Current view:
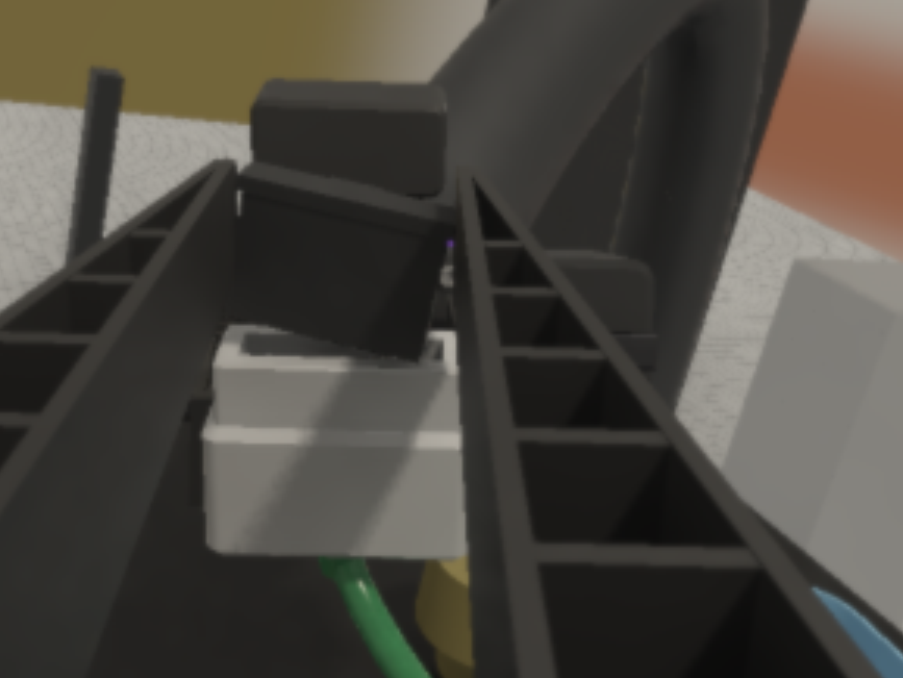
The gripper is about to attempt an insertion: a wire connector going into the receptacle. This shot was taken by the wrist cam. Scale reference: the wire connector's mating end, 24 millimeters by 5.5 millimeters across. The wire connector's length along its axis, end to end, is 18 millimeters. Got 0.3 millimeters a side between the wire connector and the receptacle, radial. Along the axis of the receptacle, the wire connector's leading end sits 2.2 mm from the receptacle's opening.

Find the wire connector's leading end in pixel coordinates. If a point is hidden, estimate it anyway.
[326, 332]
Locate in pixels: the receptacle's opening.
[342, 346]
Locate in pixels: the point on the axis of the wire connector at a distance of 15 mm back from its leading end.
[346, 216]
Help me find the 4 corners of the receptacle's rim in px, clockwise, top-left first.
[245, 333], [443, 339], [444, 361], [237, 355]
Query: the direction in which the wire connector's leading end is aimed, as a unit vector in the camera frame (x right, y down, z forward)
[-0.19, 0.92, 0.35]
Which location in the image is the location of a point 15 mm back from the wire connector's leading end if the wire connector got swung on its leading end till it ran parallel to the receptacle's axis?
[326, 214]
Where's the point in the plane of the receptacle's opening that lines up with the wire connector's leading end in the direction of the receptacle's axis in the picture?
[326, 348]
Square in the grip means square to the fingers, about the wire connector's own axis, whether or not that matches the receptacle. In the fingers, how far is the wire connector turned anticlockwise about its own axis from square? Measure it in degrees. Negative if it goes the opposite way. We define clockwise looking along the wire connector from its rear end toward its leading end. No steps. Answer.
-9
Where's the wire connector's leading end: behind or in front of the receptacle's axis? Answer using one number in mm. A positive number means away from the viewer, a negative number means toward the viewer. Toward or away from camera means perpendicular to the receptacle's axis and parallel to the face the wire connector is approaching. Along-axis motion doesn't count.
-0.5
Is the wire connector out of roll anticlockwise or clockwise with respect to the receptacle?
Clockwise
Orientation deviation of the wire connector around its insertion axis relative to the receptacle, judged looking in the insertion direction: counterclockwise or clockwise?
clockwise
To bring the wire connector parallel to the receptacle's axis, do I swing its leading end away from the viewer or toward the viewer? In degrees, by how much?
Toward, 1°
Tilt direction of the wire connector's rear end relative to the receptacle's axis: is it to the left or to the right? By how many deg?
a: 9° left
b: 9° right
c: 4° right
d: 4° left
b
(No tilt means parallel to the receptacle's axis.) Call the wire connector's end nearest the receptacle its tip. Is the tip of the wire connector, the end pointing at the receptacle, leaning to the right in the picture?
No
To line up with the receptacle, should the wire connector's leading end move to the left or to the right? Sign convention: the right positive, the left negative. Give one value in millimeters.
2.0
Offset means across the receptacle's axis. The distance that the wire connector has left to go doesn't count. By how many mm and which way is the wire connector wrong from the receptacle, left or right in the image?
2.0 mm left
